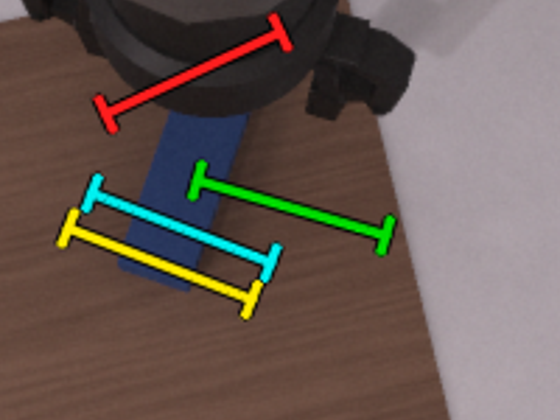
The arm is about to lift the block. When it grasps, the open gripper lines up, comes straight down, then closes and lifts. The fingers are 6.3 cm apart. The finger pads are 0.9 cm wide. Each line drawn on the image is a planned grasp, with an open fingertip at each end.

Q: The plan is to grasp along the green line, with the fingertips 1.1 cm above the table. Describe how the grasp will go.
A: A finger hits the block on the way in.
